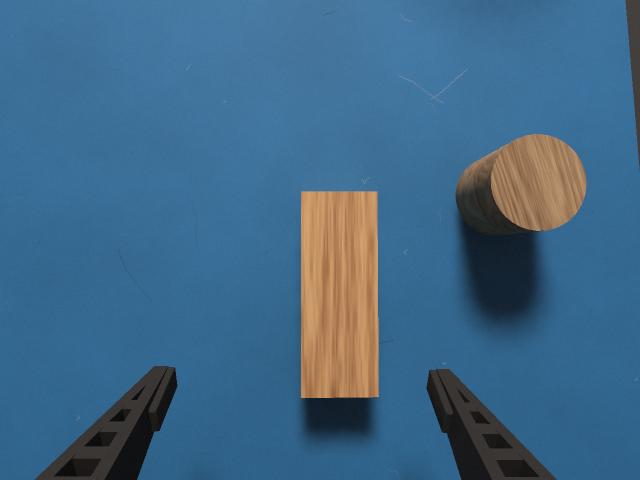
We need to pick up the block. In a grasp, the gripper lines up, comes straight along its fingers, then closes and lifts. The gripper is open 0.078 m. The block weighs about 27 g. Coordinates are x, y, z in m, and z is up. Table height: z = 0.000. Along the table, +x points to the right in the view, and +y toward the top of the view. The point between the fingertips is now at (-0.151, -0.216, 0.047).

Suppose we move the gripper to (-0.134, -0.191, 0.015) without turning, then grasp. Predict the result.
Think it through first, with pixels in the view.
Open fingertips: (247, 286) and (446, 289)
Their height above the table: 0.015 m
Way in: clear.
The fingers overlap it by 0.007 m from their tips.
Width at the pads: 0.028 m
Once gripped, the pads press on it head-on.
Weight: about 27 g
Center of mass: (337, 291)
The pads can hold that.
Answer: It's held firmly, and lifts cleanly.
